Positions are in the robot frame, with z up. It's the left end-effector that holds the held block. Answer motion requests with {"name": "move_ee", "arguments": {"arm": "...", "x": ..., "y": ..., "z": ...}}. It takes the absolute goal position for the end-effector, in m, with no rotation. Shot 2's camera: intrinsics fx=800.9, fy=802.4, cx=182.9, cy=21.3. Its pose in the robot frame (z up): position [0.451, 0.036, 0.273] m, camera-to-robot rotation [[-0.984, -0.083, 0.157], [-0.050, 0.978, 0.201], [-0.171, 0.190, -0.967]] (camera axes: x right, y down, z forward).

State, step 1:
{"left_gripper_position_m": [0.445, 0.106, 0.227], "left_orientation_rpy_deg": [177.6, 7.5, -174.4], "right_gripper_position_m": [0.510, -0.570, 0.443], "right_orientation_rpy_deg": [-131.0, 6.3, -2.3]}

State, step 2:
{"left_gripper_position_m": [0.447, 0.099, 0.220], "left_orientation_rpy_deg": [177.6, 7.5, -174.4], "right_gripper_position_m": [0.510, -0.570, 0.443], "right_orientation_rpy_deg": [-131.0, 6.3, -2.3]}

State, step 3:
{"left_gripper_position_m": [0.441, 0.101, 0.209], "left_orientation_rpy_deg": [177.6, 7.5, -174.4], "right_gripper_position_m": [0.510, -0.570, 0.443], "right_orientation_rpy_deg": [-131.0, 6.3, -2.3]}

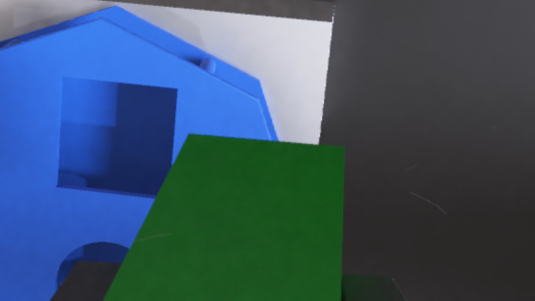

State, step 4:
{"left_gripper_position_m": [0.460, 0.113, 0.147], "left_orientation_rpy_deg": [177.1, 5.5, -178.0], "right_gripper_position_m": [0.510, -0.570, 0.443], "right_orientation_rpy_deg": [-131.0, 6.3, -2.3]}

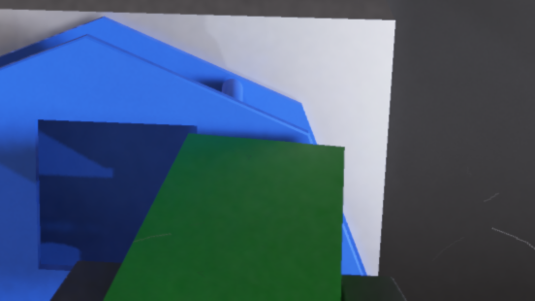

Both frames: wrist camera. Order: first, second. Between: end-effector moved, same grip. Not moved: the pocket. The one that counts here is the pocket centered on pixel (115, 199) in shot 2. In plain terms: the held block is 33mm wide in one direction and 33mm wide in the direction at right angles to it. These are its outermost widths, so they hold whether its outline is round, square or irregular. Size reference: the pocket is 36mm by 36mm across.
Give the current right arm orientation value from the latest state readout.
[-131.0, 6.3, -2.3]
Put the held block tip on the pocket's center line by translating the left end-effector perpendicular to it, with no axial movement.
{"name": "move_ee", "arguments": {"arm": "left", "x": 0.493, "y": 0.115, "z": 0.150}}
